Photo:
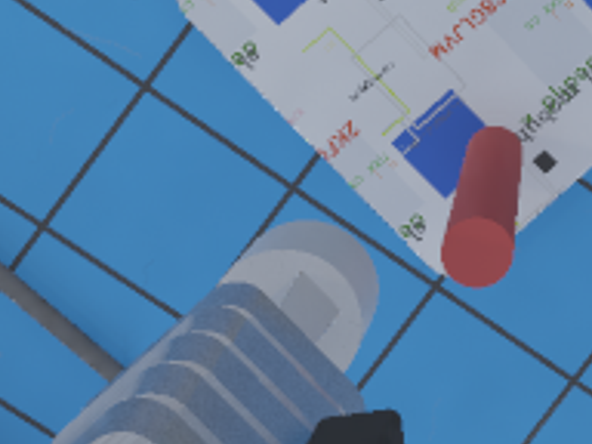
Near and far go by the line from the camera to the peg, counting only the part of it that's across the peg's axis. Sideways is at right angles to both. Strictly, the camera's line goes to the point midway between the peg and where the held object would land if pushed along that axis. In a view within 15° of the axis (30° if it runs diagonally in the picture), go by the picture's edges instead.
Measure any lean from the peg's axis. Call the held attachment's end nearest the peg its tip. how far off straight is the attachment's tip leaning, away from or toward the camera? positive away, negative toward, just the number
+2°
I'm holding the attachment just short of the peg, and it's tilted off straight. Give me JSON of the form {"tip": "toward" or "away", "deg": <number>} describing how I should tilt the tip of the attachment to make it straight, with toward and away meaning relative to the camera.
{"tip": "toward", "deg": 2}
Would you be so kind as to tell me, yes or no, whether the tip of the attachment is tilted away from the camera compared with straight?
Yes
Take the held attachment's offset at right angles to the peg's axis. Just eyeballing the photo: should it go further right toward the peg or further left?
It should go further right.
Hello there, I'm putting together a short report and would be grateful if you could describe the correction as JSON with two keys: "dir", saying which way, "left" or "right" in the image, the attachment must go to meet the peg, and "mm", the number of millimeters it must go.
{"dir": "right", "mm": 23.4}
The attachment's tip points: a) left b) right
b
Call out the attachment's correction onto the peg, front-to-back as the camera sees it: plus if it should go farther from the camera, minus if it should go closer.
-11.5 mm
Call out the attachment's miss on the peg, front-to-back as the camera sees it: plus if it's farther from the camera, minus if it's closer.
+11.5 mm
